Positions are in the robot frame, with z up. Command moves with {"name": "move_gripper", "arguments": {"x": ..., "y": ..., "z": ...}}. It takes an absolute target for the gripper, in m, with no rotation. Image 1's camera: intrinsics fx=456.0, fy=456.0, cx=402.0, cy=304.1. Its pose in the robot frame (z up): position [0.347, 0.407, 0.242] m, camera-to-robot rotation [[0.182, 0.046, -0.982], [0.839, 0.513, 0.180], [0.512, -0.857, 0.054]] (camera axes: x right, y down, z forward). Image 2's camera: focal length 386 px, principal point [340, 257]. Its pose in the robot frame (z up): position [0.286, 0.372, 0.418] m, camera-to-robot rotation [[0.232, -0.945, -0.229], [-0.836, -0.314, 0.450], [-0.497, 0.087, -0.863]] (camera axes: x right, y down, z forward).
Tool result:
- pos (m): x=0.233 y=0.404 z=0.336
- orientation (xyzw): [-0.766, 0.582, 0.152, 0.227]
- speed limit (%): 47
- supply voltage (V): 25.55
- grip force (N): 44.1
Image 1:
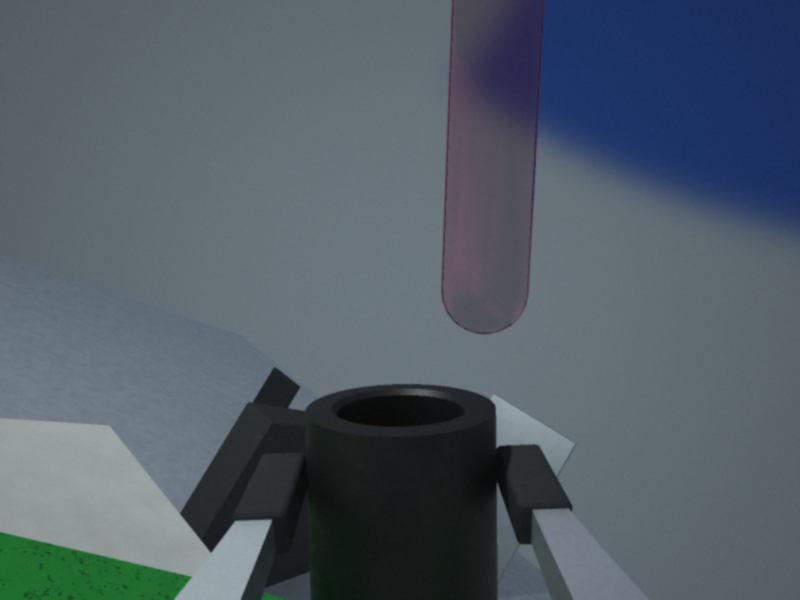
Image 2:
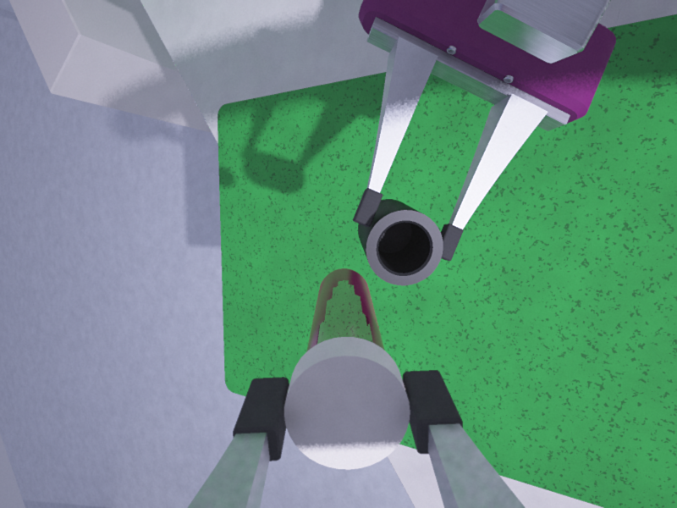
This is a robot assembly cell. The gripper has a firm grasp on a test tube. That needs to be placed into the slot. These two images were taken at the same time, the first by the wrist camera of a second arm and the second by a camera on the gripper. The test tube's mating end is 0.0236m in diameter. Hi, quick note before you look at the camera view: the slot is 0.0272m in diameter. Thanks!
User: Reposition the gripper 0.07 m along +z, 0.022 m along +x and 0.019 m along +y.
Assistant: {"name": "move_gripper", "arguments": {"x": 0.255, "y": 0.423, "z": 0.406}}
